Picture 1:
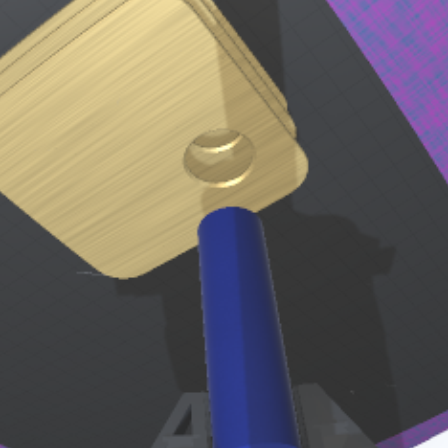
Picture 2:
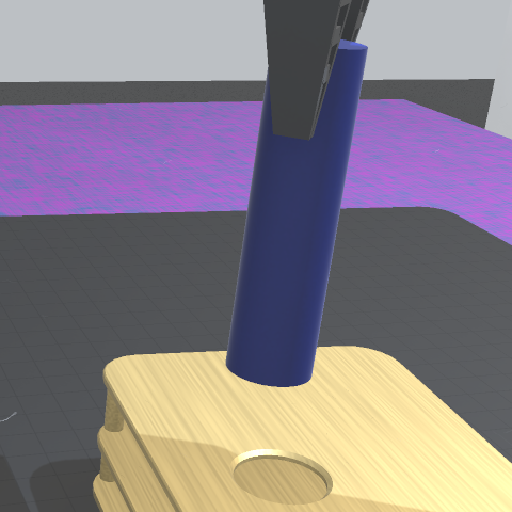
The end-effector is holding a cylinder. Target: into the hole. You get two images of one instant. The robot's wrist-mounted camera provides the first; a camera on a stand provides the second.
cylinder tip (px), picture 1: (230, 230)
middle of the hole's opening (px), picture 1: (220, 159)
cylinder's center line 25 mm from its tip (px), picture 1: (238, 302)
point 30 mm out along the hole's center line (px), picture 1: (232, 230)
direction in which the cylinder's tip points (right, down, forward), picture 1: [-0.08, -0.58, 0.81]
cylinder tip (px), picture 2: (268, 368)
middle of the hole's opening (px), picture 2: (280, 475)
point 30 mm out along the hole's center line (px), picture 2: (300, 348)
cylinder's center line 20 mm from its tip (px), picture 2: (282, 277)
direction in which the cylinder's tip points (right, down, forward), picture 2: [-0.10, 0.94, 0.31]
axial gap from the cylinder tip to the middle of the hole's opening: 24 mm
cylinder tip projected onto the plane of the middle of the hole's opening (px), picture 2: (253, 469)
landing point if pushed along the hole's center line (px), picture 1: (220, 174)
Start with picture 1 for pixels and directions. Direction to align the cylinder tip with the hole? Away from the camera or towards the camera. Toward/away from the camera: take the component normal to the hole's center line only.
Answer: towards
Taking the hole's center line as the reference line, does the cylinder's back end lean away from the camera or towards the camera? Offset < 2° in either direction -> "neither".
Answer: neither
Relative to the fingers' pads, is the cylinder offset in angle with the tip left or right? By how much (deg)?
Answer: 0°
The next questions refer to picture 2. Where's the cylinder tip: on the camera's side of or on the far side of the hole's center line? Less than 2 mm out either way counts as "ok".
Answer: ok
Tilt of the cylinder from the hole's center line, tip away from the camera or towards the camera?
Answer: towards
